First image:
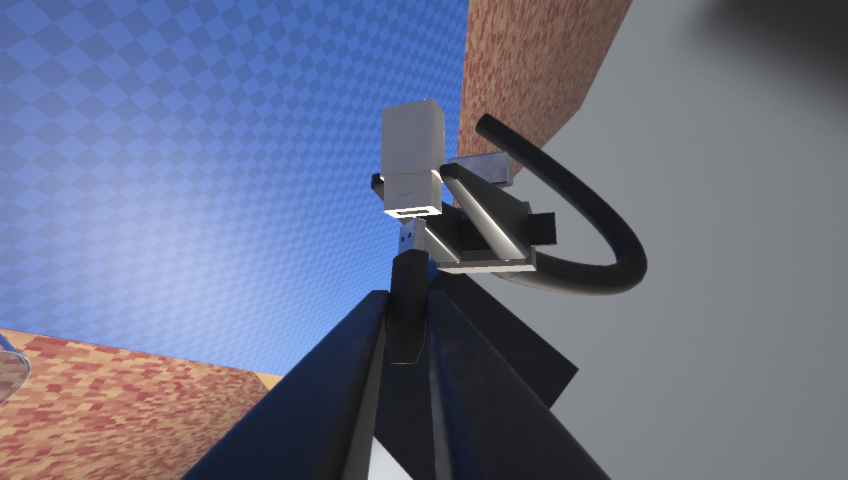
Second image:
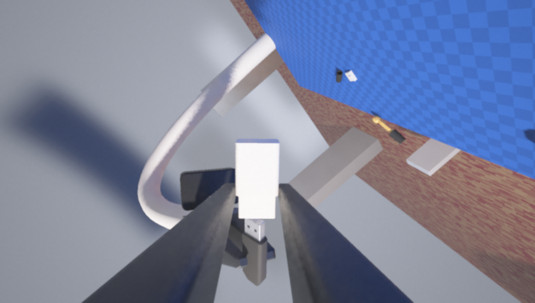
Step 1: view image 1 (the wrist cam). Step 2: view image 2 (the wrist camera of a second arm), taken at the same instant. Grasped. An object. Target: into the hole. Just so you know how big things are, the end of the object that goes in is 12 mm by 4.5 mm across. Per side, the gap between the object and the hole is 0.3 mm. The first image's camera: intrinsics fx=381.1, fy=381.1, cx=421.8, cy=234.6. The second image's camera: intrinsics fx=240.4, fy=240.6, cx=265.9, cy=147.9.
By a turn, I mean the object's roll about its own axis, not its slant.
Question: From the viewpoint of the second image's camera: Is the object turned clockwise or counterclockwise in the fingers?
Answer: counterclockwise

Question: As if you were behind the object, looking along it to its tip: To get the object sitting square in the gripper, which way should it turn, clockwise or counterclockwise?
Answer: counterclockwise

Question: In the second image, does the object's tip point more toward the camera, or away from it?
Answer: toward

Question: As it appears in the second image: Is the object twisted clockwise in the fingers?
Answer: no

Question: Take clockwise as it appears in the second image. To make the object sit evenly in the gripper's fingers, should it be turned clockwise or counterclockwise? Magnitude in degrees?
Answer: clockwise, 28 degrees
